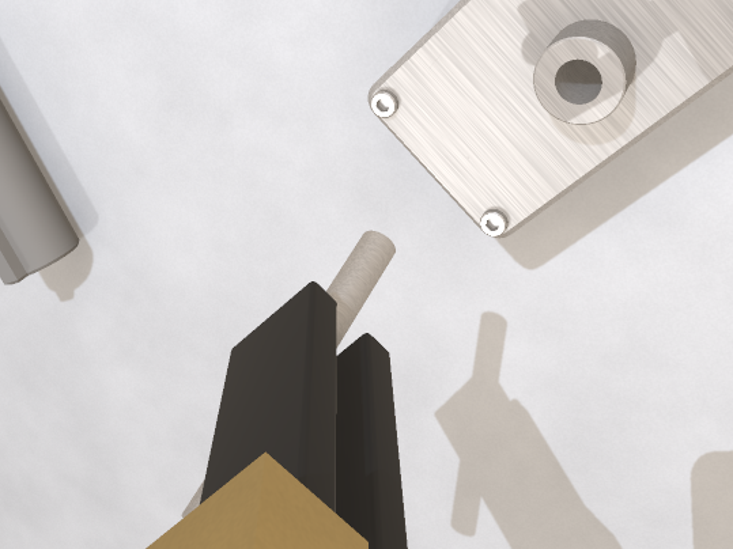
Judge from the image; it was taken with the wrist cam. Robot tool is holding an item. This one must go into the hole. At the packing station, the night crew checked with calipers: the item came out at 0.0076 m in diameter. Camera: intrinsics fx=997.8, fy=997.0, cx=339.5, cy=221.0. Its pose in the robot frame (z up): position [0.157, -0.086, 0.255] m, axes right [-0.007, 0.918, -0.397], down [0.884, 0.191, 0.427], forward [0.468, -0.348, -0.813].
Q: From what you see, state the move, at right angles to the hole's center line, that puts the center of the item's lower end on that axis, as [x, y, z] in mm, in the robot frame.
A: [-26.2, 29.4, 0.0]
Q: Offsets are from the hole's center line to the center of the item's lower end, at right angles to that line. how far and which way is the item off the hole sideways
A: 29.6 mm left
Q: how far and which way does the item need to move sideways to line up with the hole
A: 29.6 mm right
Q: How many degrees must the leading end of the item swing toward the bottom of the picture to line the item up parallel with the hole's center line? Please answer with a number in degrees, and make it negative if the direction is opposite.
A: 20
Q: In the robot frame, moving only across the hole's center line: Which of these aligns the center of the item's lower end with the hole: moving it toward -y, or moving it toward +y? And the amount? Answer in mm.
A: +y, 29.4 mm
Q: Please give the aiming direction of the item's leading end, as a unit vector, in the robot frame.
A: [-0.35, 0.10, -0.93]
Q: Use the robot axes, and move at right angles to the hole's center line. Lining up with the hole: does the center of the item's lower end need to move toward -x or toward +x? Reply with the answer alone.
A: -x
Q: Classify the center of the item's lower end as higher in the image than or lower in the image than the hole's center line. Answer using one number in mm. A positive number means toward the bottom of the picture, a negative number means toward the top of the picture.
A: 25.9
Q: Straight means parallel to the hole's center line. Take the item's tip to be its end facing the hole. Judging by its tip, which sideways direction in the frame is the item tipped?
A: Right
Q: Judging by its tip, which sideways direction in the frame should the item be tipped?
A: Left
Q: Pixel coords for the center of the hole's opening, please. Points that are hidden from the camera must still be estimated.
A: x=578, y=82
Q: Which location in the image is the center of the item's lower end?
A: x=378, y=244
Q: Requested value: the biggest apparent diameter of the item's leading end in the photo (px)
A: 37 px
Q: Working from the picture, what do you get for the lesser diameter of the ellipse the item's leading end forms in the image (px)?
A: 21 px
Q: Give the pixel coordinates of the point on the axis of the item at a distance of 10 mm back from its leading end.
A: x=356, y=279
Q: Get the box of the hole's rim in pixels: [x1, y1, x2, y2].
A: [554, 59, 602, 104]
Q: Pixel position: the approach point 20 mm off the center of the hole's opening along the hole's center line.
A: x=557, y=114
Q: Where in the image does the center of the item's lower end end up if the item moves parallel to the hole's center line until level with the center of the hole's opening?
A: x=439, y=170
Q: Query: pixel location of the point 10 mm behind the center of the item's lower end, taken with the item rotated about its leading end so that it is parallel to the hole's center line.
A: x=360, y=266
